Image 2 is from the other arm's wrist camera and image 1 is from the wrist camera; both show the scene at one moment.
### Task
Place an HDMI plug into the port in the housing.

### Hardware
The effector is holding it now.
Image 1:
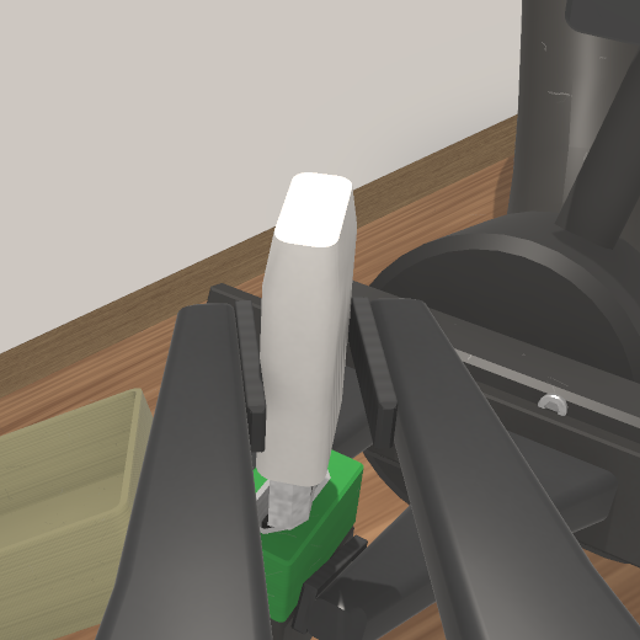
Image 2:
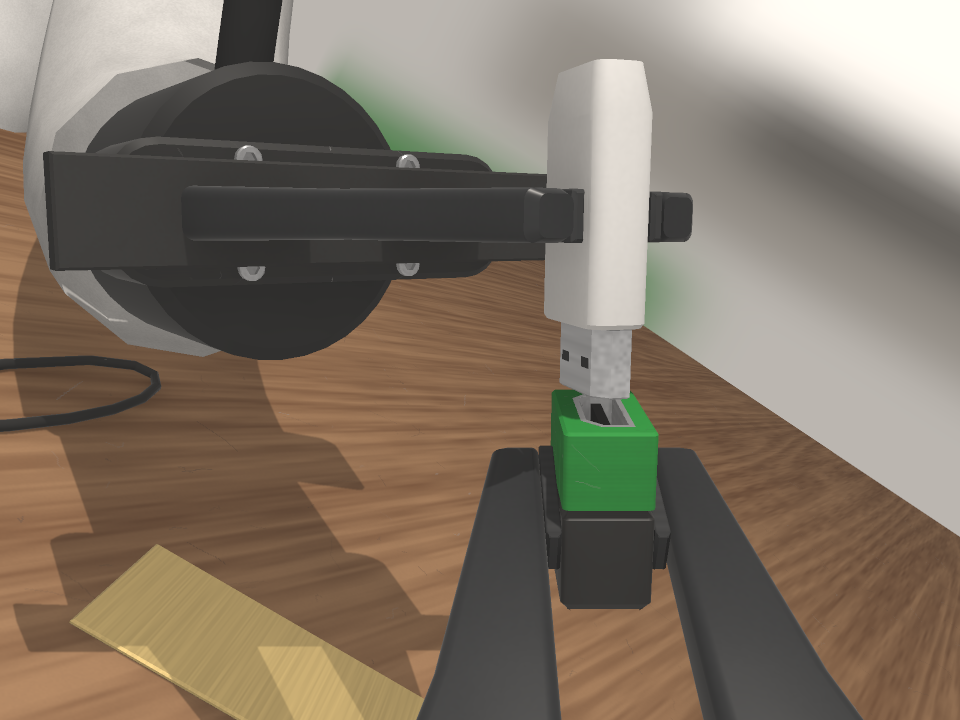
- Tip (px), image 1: [296, 487]
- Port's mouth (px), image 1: [288, 491]
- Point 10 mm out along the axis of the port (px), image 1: [295, 430]
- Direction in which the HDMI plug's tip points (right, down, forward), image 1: [0.02, 0.84, 0.54]
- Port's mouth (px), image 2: [601, 409]
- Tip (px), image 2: [589, 390]
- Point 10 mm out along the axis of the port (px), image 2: [603, 334]
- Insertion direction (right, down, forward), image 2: [0.00, 0.97, 0.23]
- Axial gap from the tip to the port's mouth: 2.3 mm
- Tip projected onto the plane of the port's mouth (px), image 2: [589, 407]
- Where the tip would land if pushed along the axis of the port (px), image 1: [295, 501]

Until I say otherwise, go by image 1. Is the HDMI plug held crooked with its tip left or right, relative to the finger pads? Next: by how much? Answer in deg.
0 degrees

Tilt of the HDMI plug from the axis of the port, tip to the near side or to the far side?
Far side

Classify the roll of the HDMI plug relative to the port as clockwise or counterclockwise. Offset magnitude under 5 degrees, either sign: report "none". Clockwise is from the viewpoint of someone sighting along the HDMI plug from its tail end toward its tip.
Counterclockwise

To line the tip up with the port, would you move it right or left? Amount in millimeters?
Left, 0.9 mm

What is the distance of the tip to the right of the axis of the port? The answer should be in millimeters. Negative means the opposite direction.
0.9

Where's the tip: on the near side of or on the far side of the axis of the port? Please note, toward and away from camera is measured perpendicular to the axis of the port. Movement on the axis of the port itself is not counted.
Near side

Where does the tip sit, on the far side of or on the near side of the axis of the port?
Near side
